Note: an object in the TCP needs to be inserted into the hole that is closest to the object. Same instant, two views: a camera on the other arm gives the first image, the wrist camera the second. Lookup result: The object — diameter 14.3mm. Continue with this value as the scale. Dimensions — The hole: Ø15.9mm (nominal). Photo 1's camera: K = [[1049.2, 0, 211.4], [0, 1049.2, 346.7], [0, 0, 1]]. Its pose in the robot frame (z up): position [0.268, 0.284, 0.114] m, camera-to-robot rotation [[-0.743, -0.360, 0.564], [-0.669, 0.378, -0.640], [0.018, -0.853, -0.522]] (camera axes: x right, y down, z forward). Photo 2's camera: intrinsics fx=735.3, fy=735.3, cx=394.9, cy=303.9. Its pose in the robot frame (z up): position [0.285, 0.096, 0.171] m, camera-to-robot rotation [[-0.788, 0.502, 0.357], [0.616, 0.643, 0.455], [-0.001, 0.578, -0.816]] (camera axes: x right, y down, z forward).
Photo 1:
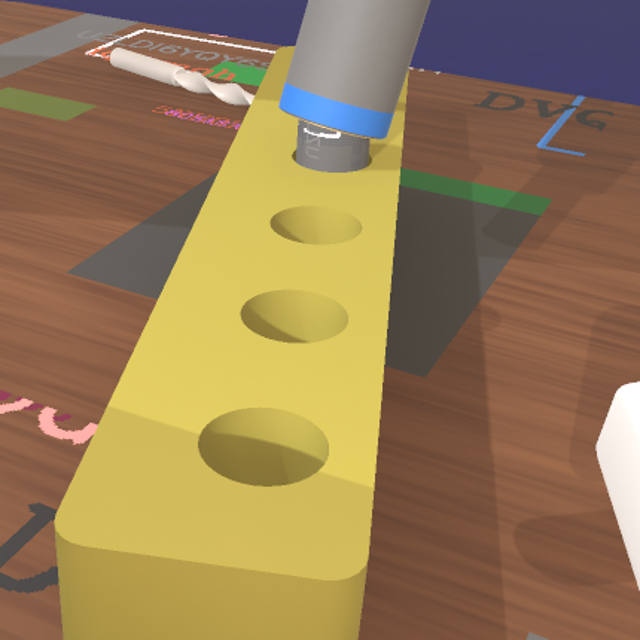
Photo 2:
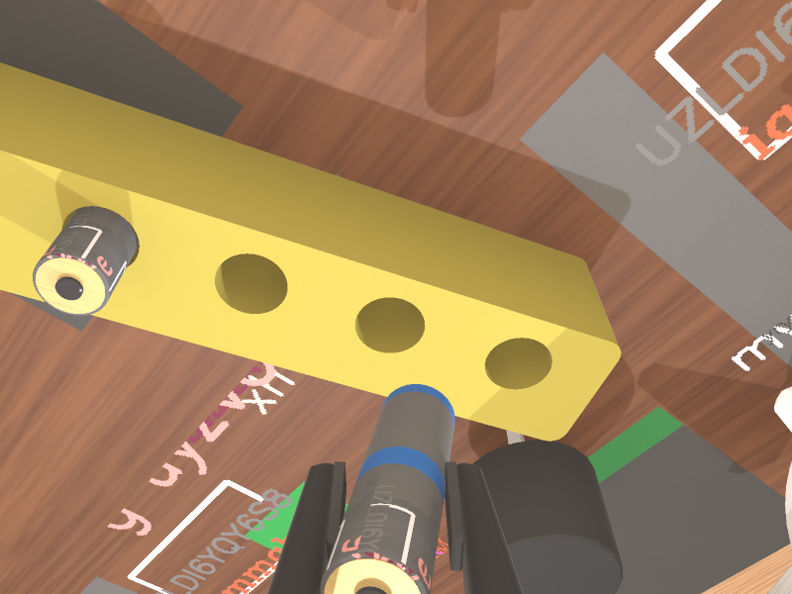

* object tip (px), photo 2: x=418, y=416
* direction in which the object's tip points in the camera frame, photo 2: [0.15, -0.33, 0.93]
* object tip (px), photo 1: x=331, y=124
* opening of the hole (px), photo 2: x=390, y=326

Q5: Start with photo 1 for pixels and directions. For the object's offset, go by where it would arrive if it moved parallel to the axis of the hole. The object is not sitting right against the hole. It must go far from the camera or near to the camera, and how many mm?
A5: Far from the camera, by 5 mm.
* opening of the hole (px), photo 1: x=294, y=315

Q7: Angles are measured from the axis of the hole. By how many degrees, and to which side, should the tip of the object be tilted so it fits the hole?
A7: 13° to the right

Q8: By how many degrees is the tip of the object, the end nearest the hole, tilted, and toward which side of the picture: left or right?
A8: 13° to the left
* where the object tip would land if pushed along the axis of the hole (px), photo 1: x=314, y=333
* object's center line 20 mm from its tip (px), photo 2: x=404, y=473
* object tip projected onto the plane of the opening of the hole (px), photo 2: x=414, y=320
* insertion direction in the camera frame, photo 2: [0.00, -0.58, 0.82]
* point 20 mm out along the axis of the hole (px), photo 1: x=302, y=188
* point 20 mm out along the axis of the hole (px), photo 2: x=389, y=384

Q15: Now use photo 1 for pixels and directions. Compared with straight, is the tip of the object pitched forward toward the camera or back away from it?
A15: The tip is pitched forward toward the camera.

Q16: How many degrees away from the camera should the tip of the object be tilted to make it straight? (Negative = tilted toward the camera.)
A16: 13°

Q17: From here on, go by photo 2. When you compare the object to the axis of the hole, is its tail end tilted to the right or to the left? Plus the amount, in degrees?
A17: 8° left

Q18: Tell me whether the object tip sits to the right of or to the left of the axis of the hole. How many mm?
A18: 6 mm right

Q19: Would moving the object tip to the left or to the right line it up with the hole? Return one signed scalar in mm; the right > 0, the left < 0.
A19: -6
